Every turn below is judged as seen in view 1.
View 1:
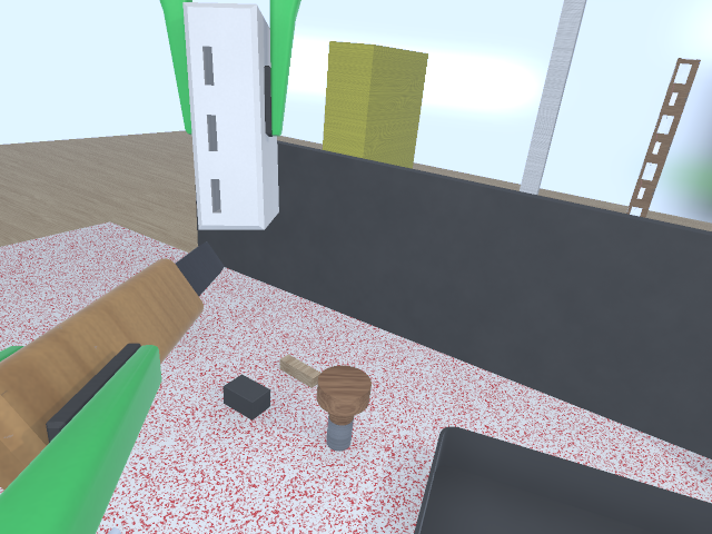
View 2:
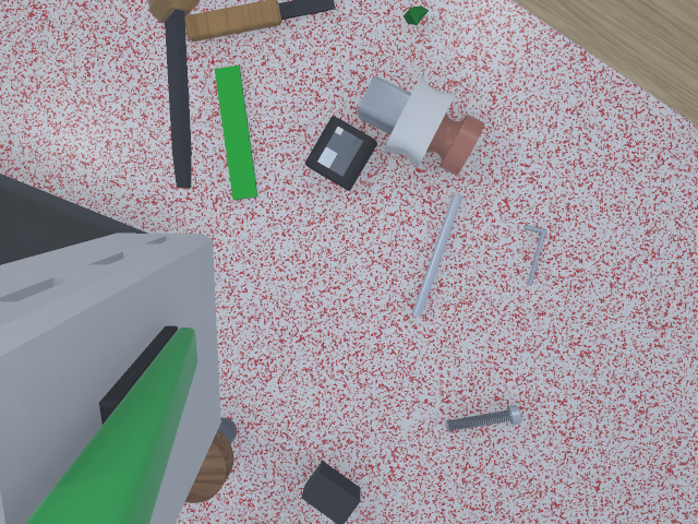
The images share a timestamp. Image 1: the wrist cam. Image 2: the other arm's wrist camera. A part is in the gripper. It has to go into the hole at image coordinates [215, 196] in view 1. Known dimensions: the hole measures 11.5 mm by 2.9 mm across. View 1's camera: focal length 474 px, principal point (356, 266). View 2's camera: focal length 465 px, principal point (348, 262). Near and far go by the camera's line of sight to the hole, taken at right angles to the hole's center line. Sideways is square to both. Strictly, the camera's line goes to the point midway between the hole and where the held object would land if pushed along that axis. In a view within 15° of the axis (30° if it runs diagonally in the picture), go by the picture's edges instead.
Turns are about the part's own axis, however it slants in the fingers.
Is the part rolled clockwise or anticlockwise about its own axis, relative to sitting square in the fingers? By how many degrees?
31 deg anticlockwise
